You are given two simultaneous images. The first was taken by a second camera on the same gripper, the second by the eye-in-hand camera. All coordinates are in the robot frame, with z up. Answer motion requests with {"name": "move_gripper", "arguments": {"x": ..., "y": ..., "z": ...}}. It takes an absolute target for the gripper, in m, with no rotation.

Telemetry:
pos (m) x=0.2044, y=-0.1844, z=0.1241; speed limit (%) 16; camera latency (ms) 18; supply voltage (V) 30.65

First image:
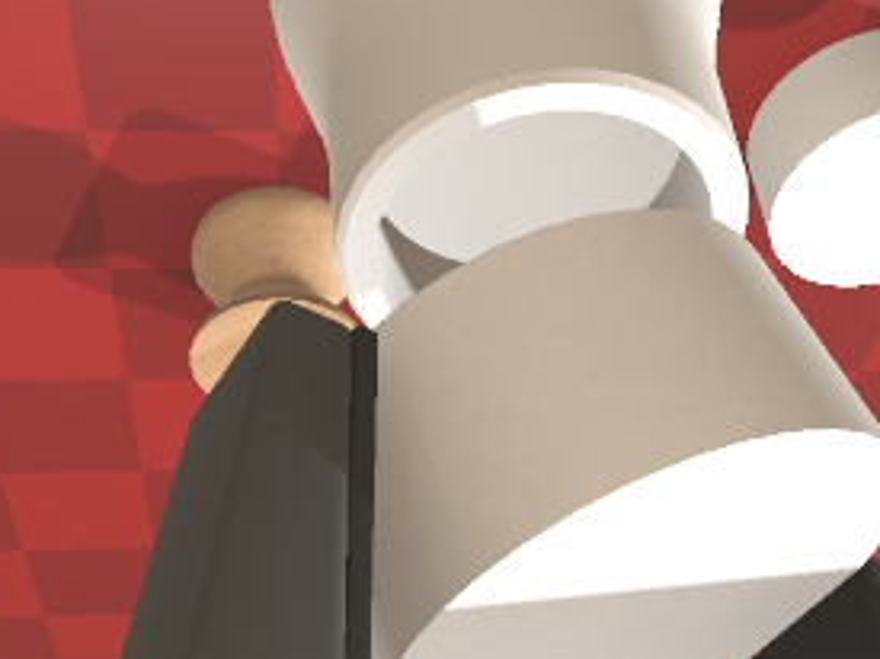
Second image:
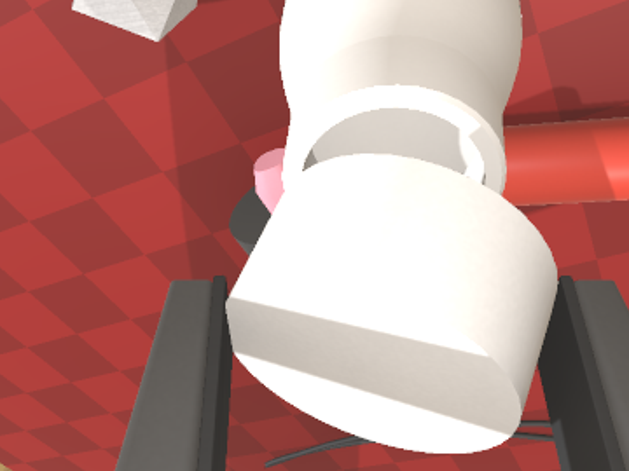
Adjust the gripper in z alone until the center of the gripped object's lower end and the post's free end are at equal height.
{"name": "move_gripper", "arguments": {"x": 0.2044, "y": -0.1844, "z": 0.1081}}

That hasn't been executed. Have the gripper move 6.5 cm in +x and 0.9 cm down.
{"name": "move_gripper", "arguments": {"x": 0.2694, "y": -0.1844, "z": 0.1151}}

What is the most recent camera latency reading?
18 ms
